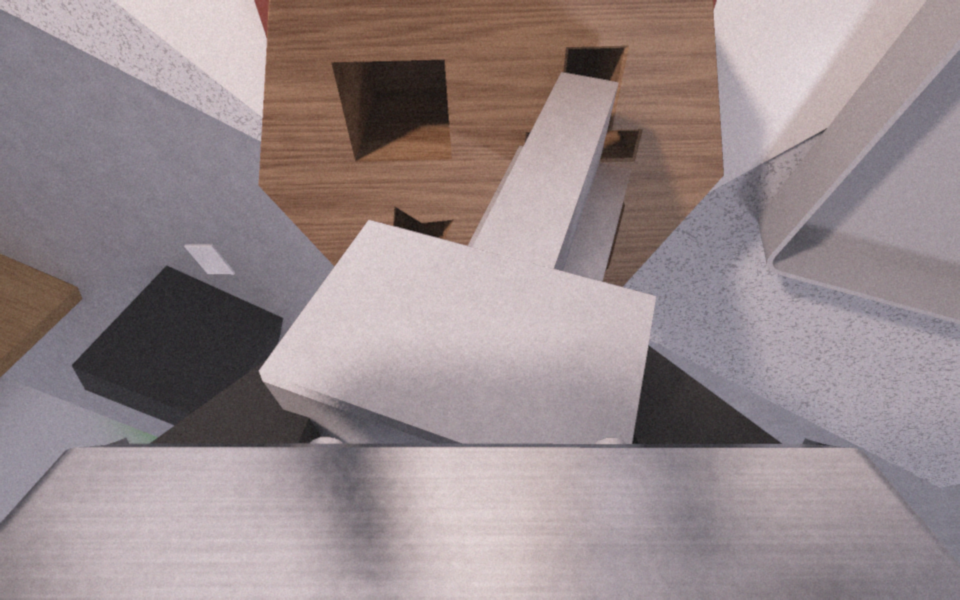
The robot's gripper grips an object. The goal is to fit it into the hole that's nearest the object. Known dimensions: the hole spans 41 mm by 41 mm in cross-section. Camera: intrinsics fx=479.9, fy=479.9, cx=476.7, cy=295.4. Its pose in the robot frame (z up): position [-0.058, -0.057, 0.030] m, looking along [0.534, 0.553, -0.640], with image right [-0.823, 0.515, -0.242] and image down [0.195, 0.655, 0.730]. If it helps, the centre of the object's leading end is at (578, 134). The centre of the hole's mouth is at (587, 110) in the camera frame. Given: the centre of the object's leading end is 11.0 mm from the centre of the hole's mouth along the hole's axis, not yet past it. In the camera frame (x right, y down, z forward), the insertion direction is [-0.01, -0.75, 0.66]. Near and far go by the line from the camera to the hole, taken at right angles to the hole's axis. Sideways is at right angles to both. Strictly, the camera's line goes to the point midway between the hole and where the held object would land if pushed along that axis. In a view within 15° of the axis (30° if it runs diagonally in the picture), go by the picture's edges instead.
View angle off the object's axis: 33°
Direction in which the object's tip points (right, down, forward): [0.34, -0.74, 0.58]
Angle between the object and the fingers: 28°
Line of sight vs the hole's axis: 30°
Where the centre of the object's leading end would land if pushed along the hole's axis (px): (574, 117)
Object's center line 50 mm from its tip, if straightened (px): (605, 229)
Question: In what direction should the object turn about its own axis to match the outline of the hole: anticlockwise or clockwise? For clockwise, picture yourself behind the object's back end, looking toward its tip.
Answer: Anticlockwise
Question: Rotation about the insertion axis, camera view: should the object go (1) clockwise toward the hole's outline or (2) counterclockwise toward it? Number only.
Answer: 2
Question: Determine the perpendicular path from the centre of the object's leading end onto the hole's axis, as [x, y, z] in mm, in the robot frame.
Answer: [-5.0, -0.3, -1.1]
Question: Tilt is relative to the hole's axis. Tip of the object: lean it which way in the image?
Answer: Left
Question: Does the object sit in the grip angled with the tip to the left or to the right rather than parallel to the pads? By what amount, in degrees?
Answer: Right, 20°
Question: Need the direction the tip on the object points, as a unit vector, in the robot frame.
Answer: [-0.11, 0.01, -0.99]
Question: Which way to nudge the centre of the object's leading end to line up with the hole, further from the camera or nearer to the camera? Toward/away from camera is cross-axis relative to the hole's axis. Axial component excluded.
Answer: Nearer
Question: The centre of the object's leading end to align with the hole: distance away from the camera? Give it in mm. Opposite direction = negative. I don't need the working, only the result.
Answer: -0.9
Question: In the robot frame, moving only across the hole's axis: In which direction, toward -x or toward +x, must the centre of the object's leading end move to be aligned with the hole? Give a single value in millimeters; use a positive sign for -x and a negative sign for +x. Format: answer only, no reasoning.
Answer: 5.0
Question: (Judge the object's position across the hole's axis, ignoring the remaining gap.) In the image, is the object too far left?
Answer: Yes
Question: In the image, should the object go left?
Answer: No
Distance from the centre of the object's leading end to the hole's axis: 5.1 mm
